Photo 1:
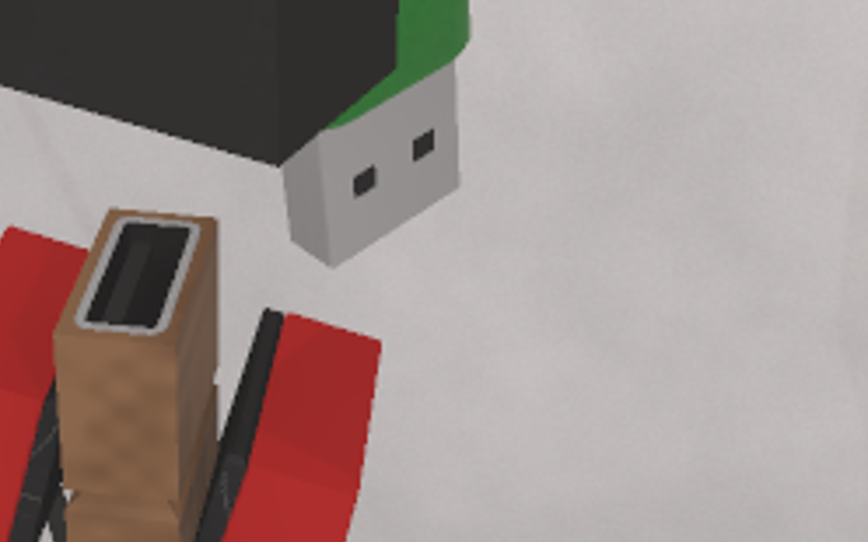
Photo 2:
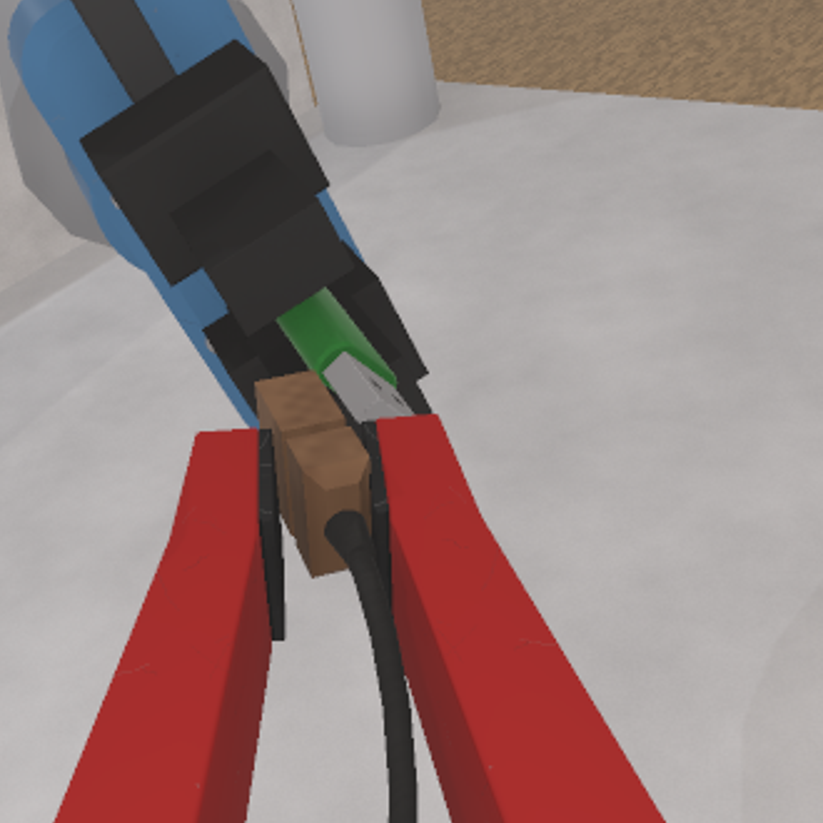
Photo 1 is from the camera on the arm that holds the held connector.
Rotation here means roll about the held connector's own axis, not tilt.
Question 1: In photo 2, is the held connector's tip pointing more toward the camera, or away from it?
Toward
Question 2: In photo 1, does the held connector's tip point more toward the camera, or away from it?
Away
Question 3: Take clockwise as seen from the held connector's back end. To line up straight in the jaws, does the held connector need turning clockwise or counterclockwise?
Counterclockwise
